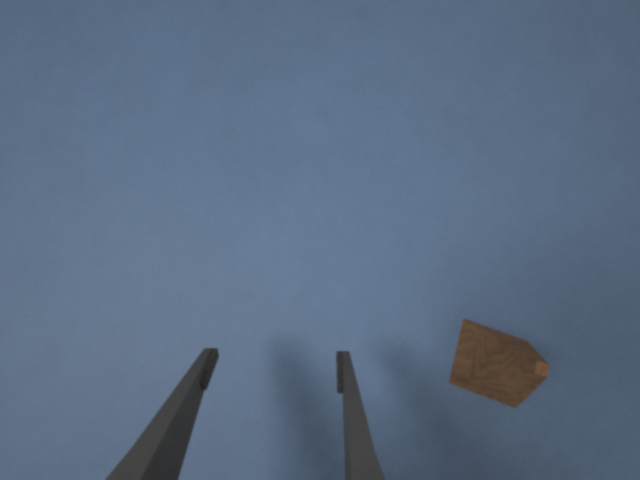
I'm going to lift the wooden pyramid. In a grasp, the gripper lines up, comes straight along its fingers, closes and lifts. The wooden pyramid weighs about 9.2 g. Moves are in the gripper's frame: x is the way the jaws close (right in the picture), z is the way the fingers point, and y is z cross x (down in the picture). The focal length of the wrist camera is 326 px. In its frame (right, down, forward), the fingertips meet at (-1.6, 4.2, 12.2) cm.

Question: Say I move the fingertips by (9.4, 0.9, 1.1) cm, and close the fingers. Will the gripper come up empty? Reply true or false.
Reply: false

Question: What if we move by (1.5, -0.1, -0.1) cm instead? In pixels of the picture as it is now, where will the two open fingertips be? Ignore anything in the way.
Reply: (258, 353) and (377, 355)

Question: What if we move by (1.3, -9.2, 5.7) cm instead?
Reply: (263, 72) and (374, 74)
